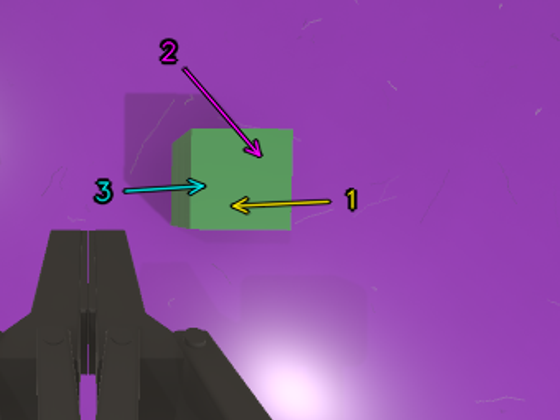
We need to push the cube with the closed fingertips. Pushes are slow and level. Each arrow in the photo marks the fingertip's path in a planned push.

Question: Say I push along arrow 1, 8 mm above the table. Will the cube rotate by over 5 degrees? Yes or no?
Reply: Yes
